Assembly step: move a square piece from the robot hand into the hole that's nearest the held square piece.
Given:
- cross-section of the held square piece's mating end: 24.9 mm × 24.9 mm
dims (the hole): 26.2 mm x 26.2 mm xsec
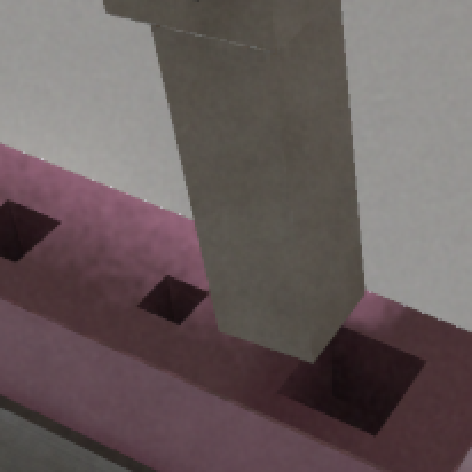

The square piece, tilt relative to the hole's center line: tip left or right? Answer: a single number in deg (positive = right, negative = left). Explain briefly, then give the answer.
Tip at [293, 311]
50 mm back along its center line: [265, 129]
If it were straight, that would be at [286, 135]
The difference has a component of 21.2 px left
At about 5.08 px/mm, that's 21.2 / 5.08 = 4.2 mm
Its top leans asin(4.2 / 50) = 5° that way, so its tip points right
Answer: 5
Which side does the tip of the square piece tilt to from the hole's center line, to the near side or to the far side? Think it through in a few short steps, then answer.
Tip at [293, 311]
50 mm back along its center line: [265, 129]
If it were straight, that would be at [286, 135]
The difference has a component of 6.8 px to the far side
At about 3.08 px/mm, that's 6.8 / 3.08 = 2.2 mm
Its top leans asin(2.2 / 50) = 3° that way, so its tip points to the near side
Answer: near side
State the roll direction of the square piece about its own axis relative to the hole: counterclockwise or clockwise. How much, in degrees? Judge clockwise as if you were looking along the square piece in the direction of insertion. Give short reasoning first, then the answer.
Across its tip, its midline runs from [247, 297] to [340, 327]
Matched to the hole, that would run from [247, 296] to [339, 327]
So it's rolled about 1° counterclockwise
Answer: counterclockwise, 1°
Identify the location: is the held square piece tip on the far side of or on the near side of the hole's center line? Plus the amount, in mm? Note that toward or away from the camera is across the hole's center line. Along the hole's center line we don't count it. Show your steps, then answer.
Tip at [293, 311], hole at [353, 376]
Gap along the axis ≈ 13.6 mm
Pushed straight in, it lands at [294, 351]
Its miss has a component of 25.8 px to the far side
Scale that way ≈ 3.14 px/mm
Offset = 25.8 / 3.14 = 8.2 mm
Answer: far side, 8.2 mm
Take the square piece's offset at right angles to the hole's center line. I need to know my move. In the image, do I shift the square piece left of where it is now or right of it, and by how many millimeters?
Right of it, 13.9 mm
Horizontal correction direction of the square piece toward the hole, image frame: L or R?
R
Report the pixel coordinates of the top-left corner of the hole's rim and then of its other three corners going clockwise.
[332, 321], [427, 361], [375, 436], [276, 392]
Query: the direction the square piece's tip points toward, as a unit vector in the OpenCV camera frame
[0.05, 0.69, 0.72]
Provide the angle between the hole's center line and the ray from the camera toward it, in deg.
41°
